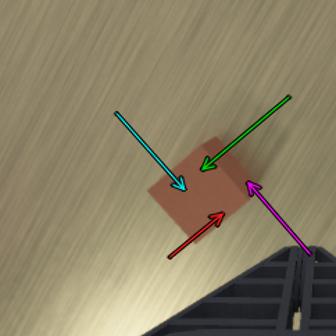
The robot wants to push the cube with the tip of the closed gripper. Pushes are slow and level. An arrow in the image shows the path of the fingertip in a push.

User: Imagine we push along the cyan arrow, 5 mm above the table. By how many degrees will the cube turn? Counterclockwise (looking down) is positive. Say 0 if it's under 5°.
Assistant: 47
